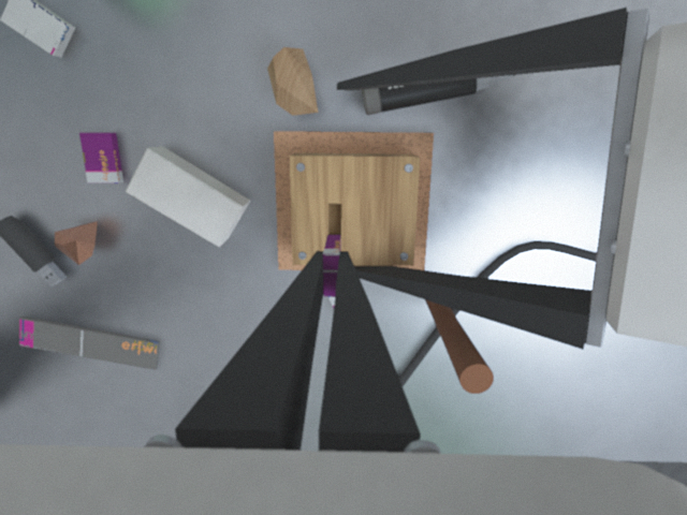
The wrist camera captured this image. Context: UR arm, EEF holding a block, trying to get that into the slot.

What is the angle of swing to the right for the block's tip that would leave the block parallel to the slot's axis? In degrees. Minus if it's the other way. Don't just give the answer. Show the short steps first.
Tip at (334, 254)
20 mm back along its center line: (332, 268)
If it were straight, that would be at (333, 268)
The difference has a component of 1.2 px to the left
At about 2.52 px/mm, that's 1.2 / 2.52 = 0.5 mm
Its tail end leans asin(0.5 / 20) = 1° that way, so its tip points to the right
Answer: -1
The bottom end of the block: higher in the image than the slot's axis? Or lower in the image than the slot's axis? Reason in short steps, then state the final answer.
Tip at (334, 254), slot at (334, 221)
Gap along the axis ≈ 38.9 mm
Pushed straight in, it lands at (335, 233)
Its miss has a component of 12.1 px toward the bottom of the picture
Scale that way ≈ 1.87 px/mm
Offset = 12.1 / 1.87 = 6.5 mm
Answer: lower
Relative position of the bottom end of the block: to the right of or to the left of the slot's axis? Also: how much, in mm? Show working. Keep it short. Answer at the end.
Tip at (334, 254), slot at (334, 221)
Gap along the axis ≈ 38.9 mm
Pushed straight in, it lands at (335, 233)
Its miss has a component of 0.4 px to the right
Scale that way ≈ 1.91 px/mm
Offset = 0.4 / 1.91 = 0.2 mm
Answer: right, 0.2 mm
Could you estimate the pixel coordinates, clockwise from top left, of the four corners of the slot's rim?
(328, 203), (341, 203), (341, 238), (328, 238)
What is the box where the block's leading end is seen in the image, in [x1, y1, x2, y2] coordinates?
[327, 234, 341, 272]
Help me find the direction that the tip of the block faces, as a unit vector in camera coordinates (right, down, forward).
[0.02, -0.30, 0.95]
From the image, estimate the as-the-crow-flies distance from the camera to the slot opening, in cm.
22.7 cm
